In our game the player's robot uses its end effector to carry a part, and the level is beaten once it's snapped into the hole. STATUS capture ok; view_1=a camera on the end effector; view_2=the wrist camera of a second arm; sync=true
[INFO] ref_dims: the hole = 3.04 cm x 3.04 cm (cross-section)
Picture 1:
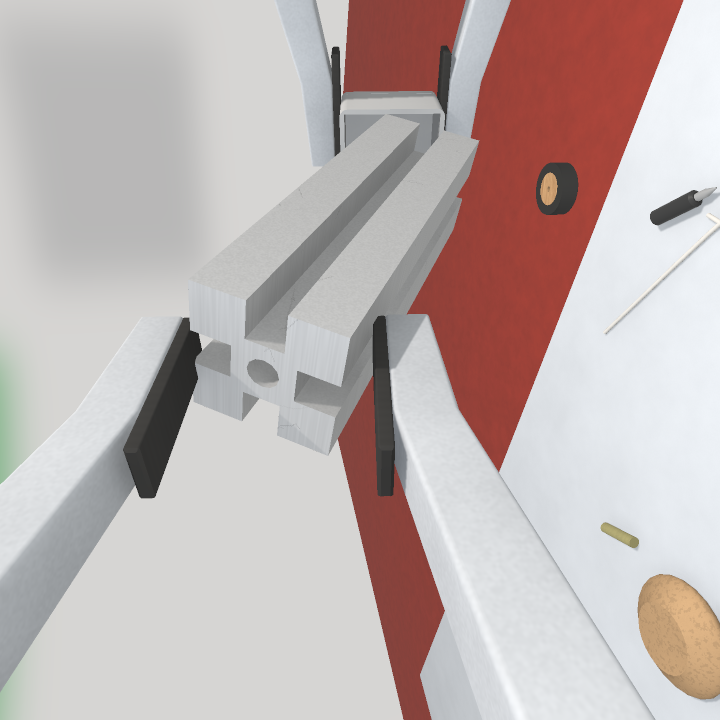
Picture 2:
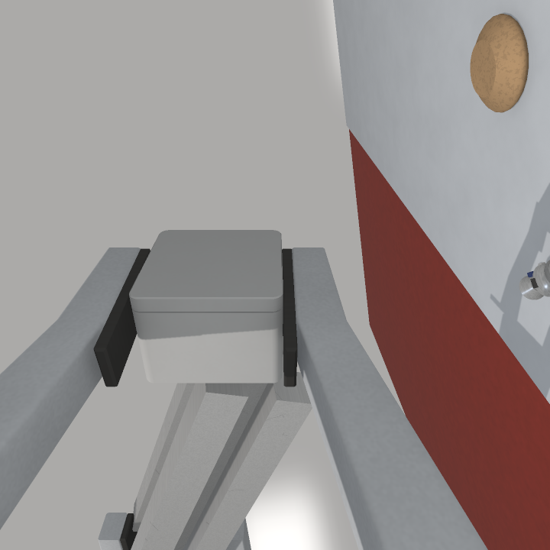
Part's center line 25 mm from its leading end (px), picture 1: (397, 203)

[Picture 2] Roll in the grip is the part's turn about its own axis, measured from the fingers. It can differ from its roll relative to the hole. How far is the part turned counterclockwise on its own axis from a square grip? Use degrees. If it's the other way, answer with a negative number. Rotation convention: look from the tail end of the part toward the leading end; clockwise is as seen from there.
-10.1
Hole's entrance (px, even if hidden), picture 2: (220, 338)

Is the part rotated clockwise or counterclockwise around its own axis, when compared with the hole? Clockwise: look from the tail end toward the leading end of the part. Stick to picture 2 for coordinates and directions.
Clockwise
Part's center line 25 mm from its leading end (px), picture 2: (229, 412)
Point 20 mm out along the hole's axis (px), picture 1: (394, 184)
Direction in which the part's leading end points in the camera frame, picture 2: [0.35, -0.79, -0.50]

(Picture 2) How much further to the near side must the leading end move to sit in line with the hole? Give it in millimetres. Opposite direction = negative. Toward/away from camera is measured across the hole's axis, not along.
0.3

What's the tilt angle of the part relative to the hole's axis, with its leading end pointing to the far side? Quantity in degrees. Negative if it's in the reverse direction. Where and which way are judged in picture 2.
-3.1

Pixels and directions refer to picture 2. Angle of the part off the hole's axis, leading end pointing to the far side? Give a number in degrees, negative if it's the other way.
-3.1
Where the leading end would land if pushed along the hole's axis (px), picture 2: (254, 335)
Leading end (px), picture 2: (255, 356)
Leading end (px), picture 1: (421, 173)
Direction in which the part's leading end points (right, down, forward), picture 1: [0.35, -0.58, 0.74]
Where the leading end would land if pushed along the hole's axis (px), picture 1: (419, 166)

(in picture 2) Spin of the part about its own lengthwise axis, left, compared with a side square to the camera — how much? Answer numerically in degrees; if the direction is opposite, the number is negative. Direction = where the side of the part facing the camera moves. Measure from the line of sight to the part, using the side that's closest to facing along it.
-25.1
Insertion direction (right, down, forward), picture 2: [0.00, -0.85, -0.52]

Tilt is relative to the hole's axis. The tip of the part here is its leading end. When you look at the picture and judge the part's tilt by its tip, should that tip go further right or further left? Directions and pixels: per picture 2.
The tip should go further left.

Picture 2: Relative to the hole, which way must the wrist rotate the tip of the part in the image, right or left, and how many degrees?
Left, 20.2 degrees
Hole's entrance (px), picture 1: (391, 162)
